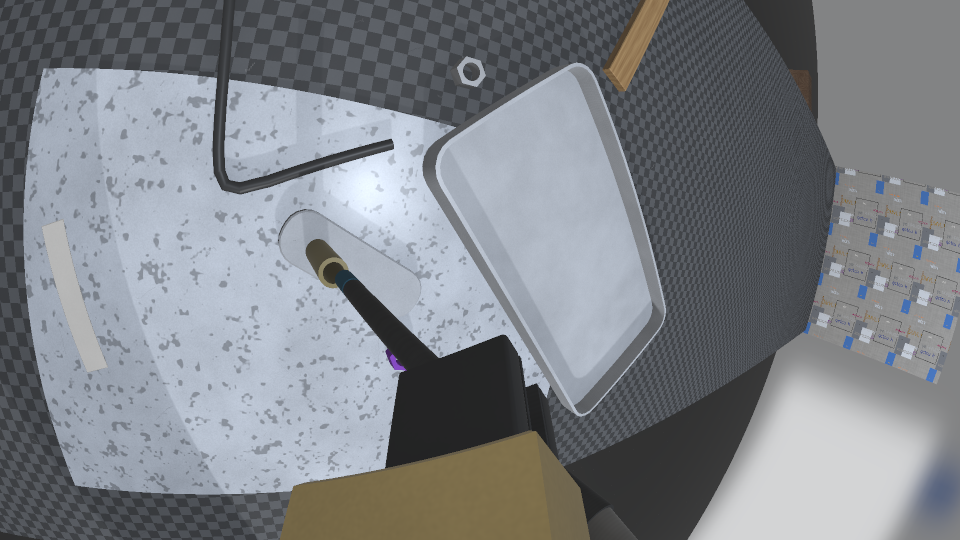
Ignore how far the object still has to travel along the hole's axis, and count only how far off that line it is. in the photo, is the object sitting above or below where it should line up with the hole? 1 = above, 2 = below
2
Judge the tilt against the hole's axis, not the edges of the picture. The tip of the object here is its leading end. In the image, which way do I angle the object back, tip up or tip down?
Tip down
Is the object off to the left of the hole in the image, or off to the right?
It's off to the right.
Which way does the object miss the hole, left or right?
right
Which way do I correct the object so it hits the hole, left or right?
left
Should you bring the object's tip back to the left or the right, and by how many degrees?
The right, 2°
